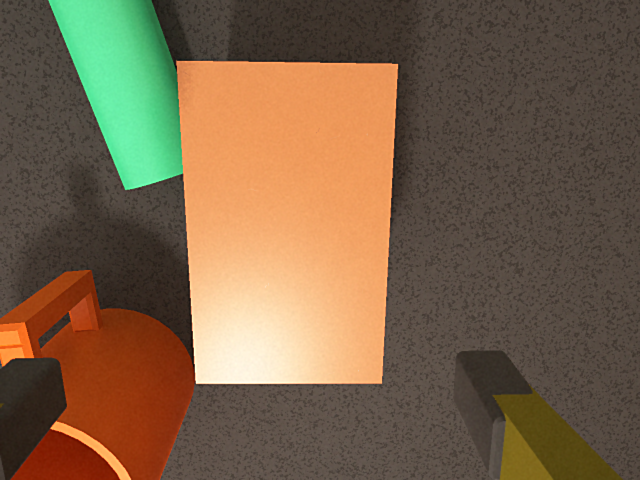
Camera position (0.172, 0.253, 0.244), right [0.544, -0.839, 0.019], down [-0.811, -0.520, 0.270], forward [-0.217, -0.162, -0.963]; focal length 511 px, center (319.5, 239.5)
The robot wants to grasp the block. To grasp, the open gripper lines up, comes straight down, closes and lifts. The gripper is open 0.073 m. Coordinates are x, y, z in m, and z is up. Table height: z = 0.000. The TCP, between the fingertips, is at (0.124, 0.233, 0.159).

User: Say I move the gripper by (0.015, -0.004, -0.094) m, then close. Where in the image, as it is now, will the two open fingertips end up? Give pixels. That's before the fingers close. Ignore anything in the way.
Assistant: (214, 216) and (417, 213)

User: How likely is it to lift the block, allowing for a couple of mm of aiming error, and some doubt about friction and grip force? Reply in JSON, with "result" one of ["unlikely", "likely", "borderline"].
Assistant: {"result": "unlikely"}
